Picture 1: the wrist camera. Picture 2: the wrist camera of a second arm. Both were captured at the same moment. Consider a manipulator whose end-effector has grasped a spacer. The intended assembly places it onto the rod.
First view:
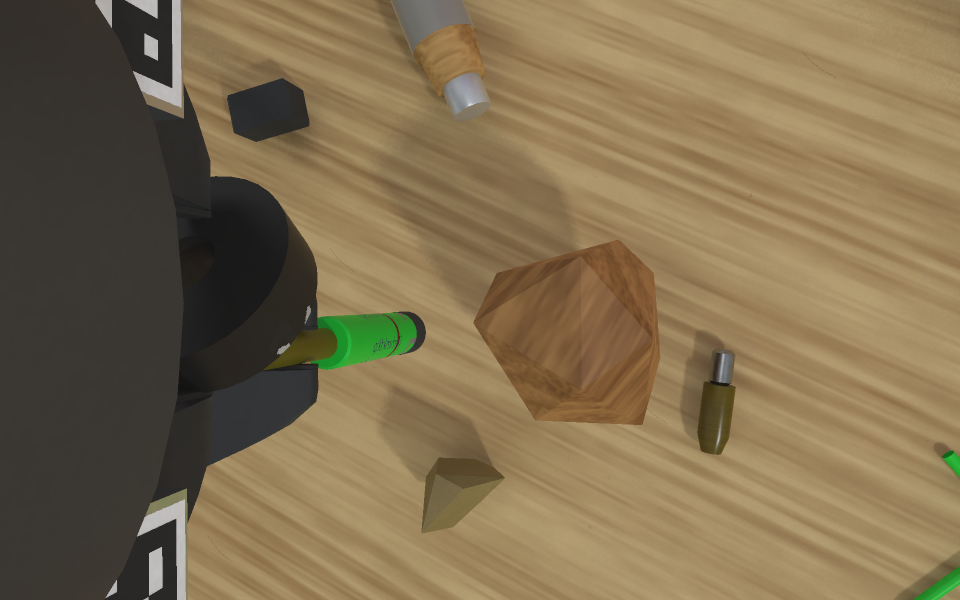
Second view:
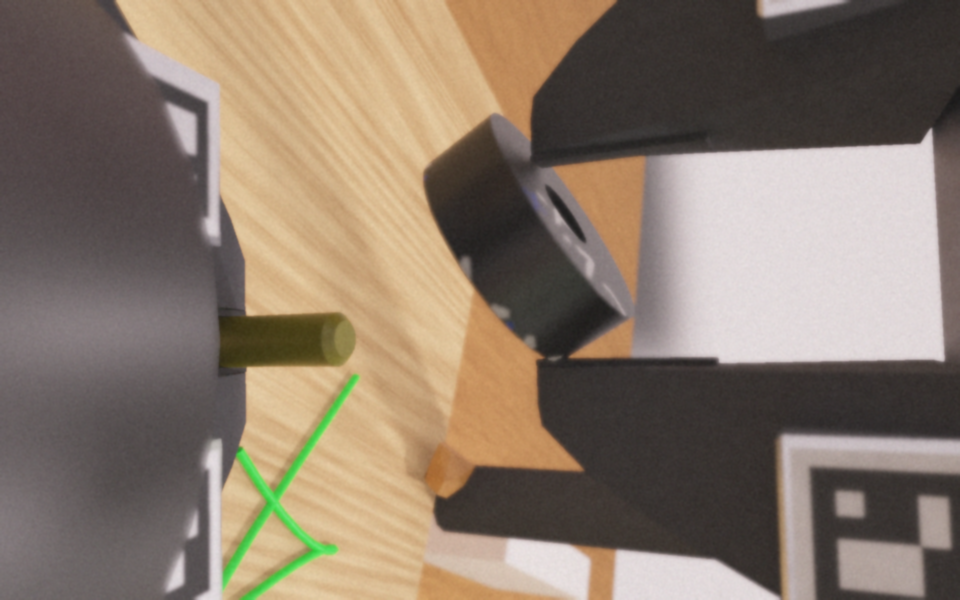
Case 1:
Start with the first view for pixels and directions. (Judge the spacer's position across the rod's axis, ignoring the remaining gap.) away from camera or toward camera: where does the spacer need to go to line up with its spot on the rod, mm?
away from camera, 9.6 mm
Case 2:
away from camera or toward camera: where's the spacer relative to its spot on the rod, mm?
toward camera, 9.6 mm
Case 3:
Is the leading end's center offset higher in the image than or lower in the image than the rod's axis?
Higher
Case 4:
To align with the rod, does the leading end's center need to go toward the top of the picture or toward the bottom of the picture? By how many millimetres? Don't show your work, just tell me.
Down, 9.2 mm
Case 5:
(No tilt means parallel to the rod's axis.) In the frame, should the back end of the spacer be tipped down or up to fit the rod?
down
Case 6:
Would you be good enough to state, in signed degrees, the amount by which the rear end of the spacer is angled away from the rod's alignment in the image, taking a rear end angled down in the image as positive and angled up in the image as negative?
-30°
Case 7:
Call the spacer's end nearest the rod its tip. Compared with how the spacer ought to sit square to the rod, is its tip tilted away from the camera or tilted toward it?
Away from the camera
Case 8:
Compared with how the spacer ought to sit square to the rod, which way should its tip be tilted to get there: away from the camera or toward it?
Toward it
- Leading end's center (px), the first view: (222, 300)
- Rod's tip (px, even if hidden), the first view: (236, 355)
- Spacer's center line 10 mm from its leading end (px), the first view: (187, 265)
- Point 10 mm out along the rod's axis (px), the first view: (202, 359)
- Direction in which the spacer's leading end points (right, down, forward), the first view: [0.19, 0.50, 0.84]
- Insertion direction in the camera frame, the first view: [0.23, 0.00, 0.97]
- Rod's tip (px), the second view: (345, 339)
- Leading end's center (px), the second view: (498, 260)
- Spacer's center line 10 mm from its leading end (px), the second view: (561, 217)
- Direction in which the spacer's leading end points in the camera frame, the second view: [-0.78, 0.54, 0.32]
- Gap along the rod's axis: 17.9 mm
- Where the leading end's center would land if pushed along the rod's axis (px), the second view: (381, 268)
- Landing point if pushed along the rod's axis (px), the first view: (281, 300)
